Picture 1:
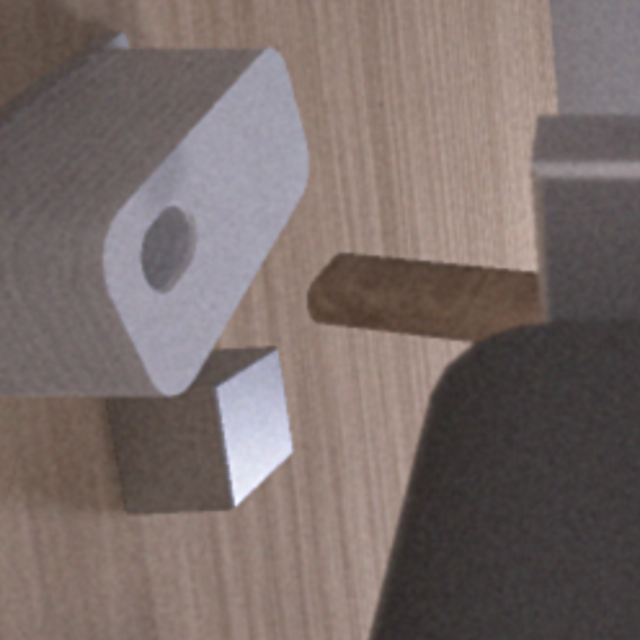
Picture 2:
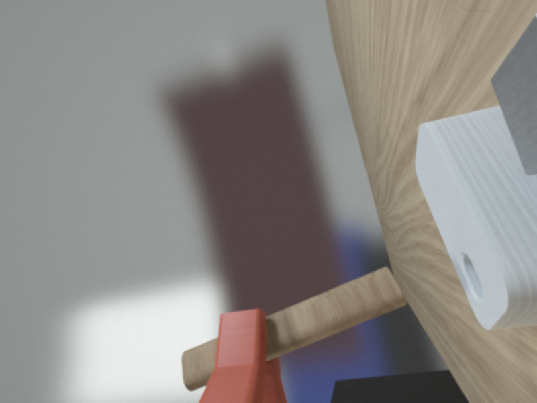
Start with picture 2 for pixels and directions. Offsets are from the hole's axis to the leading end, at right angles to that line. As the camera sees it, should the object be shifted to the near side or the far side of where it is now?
the far side
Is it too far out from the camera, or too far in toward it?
Too far in toward the camera, 6.5 mm.
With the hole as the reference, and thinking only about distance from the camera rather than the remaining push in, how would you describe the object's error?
Closer to the camera than the target
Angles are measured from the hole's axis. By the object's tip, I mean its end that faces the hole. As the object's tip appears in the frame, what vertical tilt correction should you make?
Tip tilted down
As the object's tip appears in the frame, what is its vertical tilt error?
Tip tilted up
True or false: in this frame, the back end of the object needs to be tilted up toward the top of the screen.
True
